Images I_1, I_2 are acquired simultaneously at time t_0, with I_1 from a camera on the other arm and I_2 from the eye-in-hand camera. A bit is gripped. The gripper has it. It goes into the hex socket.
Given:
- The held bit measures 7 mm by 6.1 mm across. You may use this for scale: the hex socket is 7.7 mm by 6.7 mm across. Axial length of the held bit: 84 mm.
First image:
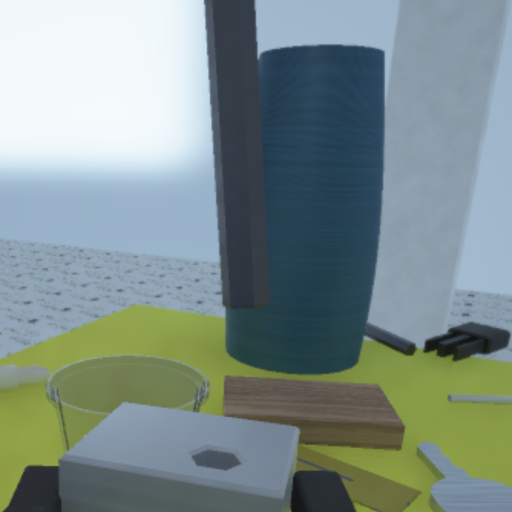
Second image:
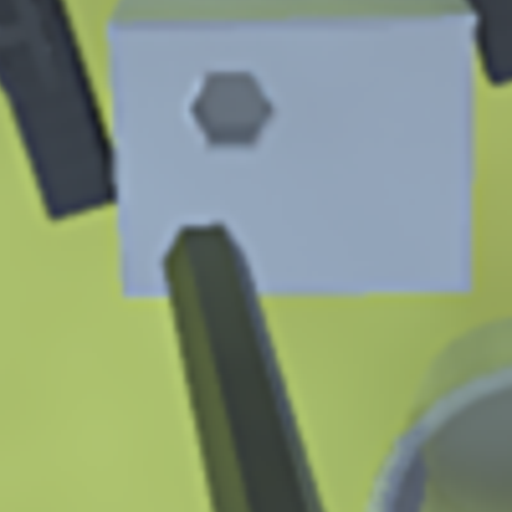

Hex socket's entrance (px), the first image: [216, 457]
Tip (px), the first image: [246, 306]
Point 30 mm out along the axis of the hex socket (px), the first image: [230, 252]
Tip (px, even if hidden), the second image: [203, 257]
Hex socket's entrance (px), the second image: [230, 110]
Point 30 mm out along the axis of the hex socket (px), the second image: [215, 202]
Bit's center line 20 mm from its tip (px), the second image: [229, 360]
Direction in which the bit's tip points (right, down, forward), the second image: [-0.14, -0.44, 0.89]
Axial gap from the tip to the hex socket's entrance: 21.6 mm
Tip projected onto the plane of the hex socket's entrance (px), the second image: [215, 186]
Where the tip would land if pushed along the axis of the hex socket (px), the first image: [235, 441]
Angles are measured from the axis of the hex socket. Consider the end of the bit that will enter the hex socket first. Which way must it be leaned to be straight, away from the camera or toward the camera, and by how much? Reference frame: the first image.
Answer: Away from the camera, 6.0°
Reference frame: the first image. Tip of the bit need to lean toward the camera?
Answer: No
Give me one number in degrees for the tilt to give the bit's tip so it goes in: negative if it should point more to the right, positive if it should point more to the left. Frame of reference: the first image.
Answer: +7.3°
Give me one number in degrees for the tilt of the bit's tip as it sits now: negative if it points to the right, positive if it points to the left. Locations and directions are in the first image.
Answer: -7.3°
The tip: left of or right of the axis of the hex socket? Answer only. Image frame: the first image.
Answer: Right
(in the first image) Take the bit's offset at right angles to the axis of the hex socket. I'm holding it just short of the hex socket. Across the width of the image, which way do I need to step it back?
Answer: To the left.
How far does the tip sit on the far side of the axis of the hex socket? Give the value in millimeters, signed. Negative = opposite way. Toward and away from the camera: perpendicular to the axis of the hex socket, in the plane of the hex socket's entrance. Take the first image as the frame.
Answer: 6.6
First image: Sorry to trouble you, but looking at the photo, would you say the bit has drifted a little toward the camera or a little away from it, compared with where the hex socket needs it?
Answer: away
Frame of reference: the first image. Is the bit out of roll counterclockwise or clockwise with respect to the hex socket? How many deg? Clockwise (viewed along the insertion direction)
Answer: 0.0 degrees
